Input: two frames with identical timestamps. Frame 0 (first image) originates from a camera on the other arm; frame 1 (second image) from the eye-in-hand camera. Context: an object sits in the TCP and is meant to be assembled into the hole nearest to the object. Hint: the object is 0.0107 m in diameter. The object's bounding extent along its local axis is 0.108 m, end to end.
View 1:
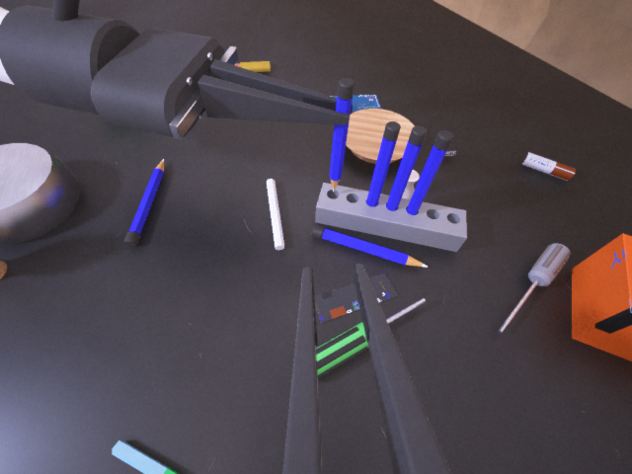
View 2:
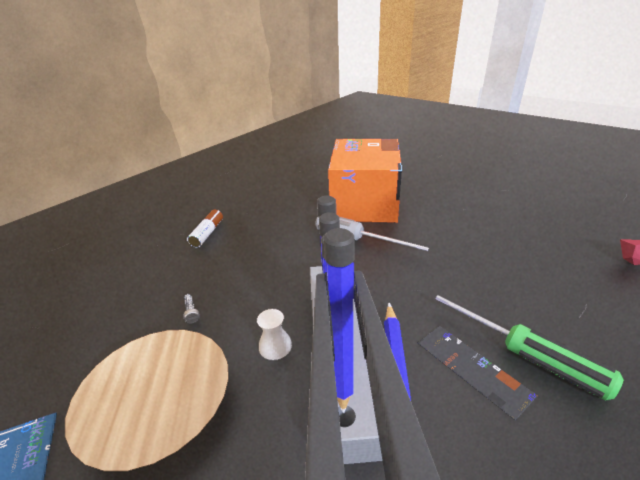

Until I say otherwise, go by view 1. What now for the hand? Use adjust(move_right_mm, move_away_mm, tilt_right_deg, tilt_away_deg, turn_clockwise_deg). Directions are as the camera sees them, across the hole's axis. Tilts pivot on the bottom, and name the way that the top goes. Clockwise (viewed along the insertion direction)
adjust(-0.1, -0.3, 0, 0, 0)
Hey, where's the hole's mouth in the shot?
(333, 194)
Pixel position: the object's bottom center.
(333, 191)
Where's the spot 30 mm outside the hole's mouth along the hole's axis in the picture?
(335, 171)
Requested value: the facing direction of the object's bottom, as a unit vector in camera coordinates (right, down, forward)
[-0.04, 0.55, 0.83]
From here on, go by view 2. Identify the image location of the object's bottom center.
(343, 411)
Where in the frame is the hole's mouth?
(344, 416)
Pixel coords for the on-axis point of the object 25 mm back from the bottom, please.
(342, 381)
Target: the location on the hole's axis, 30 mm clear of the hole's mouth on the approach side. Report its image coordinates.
(343, 380)
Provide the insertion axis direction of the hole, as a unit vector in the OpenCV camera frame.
[0.05, 0.82, 0.57]
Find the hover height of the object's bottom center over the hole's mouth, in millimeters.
4.0
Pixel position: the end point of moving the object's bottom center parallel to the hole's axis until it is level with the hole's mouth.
(343, 415)
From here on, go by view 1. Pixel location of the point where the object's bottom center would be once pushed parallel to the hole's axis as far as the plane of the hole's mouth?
(333, 194)
